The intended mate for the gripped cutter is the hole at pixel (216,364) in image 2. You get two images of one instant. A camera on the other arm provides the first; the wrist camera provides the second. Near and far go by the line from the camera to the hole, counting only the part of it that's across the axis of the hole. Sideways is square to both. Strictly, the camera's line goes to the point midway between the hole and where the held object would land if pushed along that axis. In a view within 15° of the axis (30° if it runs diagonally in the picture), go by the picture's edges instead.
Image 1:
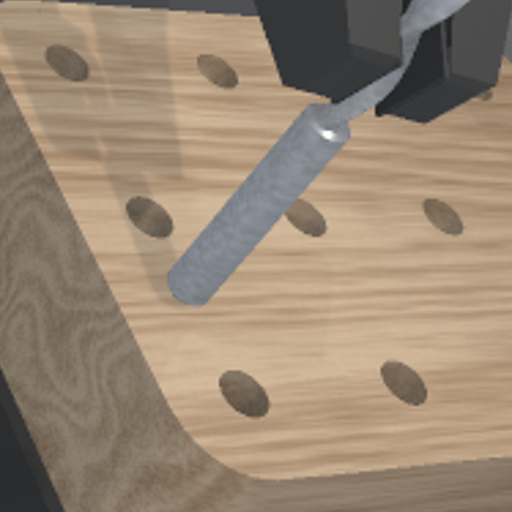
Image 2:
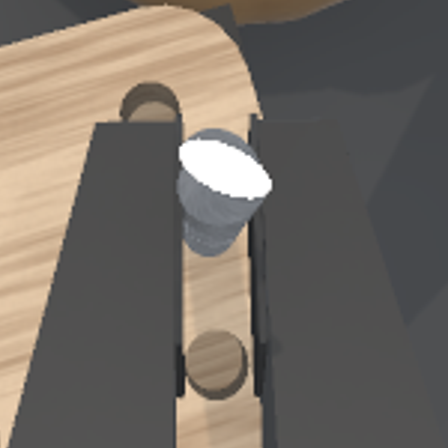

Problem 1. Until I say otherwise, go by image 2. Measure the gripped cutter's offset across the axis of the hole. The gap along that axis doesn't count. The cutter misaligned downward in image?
No
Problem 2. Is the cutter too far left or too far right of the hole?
left
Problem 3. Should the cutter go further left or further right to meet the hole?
right
